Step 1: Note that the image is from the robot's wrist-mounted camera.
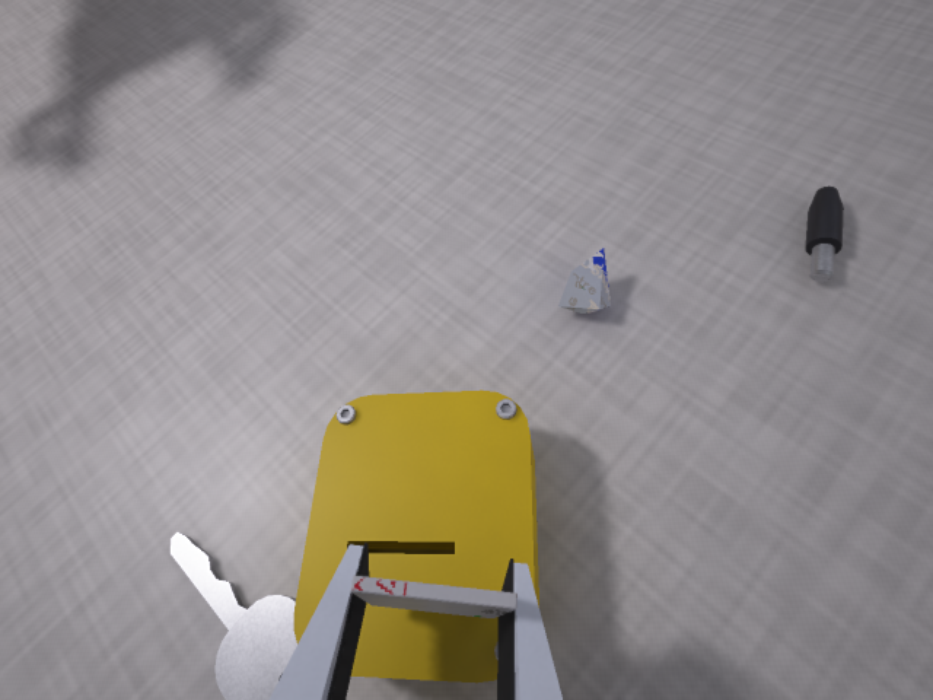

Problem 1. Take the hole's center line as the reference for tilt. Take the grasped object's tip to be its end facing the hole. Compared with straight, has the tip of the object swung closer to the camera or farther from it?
farther

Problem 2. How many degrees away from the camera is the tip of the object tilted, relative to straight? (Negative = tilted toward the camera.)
12°

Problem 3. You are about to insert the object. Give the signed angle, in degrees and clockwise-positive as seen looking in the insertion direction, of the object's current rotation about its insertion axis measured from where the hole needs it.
+3°

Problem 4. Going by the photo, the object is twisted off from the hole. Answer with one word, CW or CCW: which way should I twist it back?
CCW

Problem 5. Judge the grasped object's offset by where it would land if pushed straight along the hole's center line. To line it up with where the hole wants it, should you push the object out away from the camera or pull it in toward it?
Push out

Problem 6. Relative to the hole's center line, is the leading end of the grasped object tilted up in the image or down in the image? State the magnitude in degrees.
Down, 5°

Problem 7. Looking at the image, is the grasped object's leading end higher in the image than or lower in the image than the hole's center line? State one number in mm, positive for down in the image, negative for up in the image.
+8.4
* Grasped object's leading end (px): (432, 606)
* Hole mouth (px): (399, 547)
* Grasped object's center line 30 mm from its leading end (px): (434, 593)
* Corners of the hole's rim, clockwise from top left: (347, 540), (454, 541), (454, 554), (346, 553)
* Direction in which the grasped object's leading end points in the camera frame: [-0.06, 0.50, 0.87]
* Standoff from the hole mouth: 4.4 mm
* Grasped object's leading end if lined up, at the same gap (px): (394, 544)
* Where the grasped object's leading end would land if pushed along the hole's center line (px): (437, 607)
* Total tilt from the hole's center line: 13°
